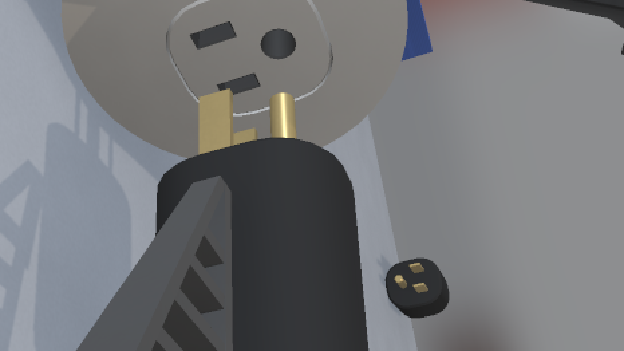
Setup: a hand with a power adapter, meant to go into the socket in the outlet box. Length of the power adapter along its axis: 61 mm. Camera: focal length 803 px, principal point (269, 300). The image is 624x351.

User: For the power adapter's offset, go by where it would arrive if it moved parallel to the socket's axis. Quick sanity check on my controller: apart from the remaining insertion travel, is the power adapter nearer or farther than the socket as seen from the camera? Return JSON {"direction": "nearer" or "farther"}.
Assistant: {"direction": "farther"}
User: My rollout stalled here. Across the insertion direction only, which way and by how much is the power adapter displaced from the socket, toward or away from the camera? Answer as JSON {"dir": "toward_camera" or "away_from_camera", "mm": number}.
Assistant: {"dir": "away_from_camera", "mm": 4.9}
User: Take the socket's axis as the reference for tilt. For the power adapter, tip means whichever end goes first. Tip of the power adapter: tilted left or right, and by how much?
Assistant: Left by 2.2°
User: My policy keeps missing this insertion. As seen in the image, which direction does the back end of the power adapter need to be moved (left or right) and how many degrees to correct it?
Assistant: Left, 2.2 degrees
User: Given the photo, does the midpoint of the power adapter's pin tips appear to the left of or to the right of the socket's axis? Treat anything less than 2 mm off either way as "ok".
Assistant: ok
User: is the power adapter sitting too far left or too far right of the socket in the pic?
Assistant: too far right
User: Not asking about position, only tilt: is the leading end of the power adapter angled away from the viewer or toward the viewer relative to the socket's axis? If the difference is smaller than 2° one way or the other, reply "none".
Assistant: Toward
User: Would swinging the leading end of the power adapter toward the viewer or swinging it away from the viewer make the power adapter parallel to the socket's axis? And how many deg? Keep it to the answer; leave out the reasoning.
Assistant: Away, 11.0°
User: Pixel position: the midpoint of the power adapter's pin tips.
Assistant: (253, 107)
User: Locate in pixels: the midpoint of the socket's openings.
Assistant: (250, 53)
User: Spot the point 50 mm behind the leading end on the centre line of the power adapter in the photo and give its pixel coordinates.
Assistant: (260, 345)
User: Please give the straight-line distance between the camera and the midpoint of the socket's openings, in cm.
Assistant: 16.5 cm
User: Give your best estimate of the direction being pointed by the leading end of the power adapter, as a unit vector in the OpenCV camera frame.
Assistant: [-0.03, -0.90, 0.43]
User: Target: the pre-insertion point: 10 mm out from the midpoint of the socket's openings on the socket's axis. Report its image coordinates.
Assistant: (249, 86)
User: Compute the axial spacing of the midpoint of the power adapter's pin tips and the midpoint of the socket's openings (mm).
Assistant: 10.1 mm
